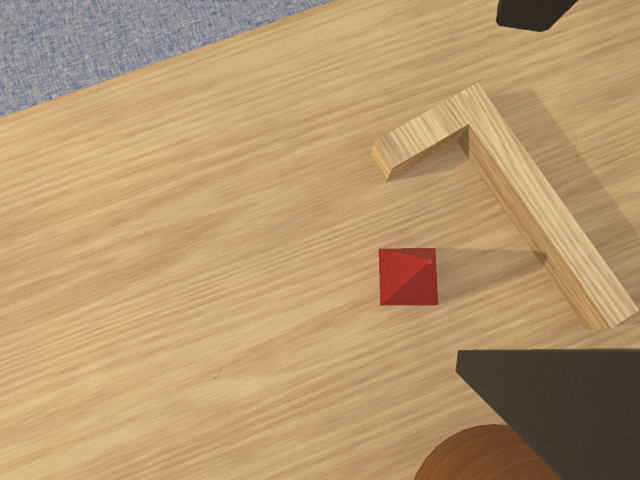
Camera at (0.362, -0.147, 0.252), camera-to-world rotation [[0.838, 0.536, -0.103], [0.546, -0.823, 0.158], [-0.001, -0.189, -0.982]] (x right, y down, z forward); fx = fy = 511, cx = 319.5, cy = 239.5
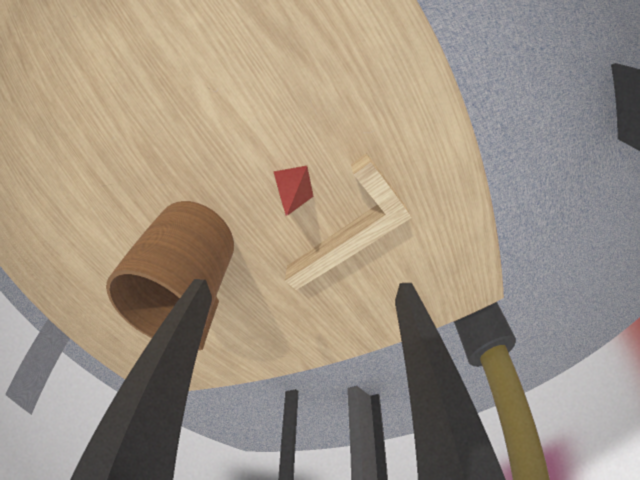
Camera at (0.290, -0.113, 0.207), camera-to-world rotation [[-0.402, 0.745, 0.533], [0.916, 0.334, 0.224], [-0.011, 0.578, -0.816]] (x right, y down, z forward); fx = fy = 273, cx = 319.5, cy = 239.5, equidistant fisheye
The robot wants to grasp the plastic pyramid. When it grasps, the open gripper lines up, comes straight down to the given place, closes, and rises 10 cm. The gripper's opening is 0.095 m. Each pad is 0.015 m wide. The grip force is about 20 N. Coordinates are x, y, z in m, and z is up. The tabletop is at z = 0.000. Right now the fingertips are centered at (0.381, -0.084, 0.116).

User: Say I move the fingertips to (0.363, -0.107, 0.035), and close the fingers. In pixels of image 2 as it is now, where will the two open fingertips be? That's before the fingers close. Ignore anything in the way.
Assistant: (221, 178) and (356, 177)

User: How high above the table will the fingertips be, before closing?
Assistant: 0.035 m

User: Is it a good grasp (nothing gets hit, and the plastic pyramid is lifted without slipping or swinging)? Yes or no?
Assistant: No
